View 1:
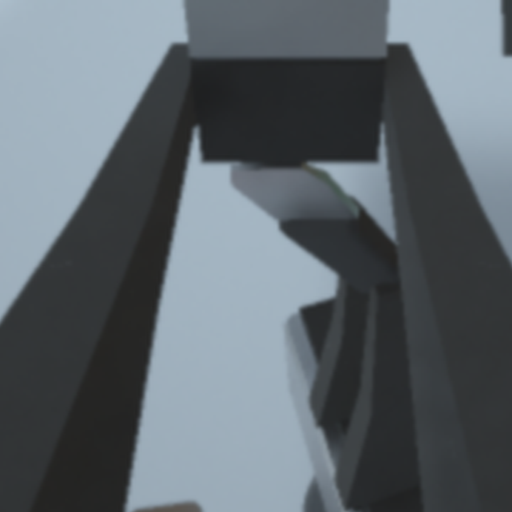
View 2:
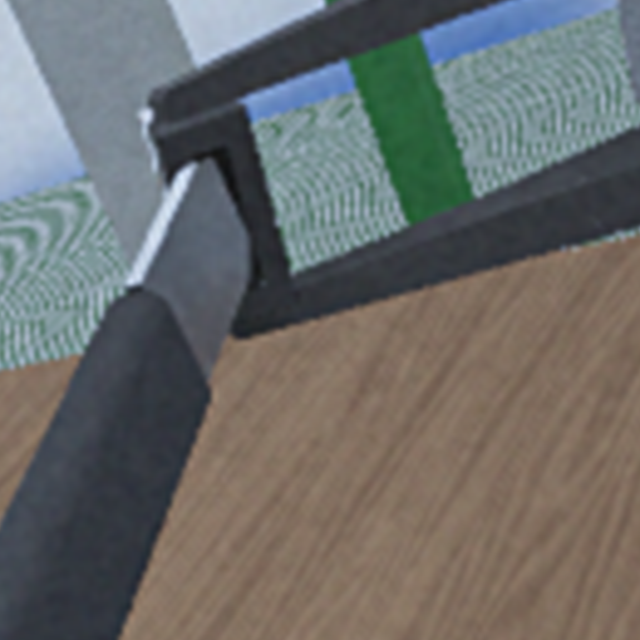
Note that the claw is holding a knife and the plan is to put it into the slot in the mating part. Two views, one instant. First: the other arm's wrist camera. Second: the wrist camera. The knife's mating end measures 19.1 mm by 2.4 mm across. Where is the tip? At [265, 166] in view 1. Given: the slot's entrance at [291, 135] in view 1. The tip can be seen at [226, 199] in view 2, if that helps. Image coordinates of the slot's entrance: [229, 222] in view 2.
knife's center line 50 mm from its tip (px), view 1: [331, 227]
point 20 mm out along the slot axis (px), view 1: [292, 209]
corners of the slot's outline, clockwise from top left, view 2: [192, 156], [226, 144], [265, 286], [232, 297]
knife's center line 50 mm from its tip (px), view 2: [135, 409]
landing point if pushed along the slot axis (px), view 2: [220, 191]
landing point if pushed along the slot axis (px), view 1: [264, 135]
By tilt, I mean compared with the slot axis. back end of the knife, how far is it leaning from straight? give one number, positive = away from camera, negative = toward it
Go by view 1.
+25°
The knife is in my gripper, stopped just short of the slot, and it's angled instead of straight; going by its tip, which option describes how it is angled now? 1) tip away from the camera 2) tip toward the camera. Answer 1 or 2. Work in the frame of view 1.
2
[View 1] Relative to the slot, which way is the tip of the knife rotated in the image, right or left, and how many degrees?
Left, 17 degrees
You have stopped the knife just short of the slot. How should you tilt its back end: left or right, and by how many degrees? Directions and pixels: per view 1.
Left, 17°
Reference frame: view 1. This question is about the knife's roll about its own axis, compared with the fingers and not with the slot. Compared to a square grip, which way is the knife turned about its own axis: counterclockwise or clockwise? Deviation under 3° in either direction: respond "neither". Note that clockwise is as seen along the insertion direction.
counterclockwise
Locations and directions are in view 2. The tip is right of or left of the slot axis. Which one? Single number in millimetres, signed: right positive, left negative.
-1.6
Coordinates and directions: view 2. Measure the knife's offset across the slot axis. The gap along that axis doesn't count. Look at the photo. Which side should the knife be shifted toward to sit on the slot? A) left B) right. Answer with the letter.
B
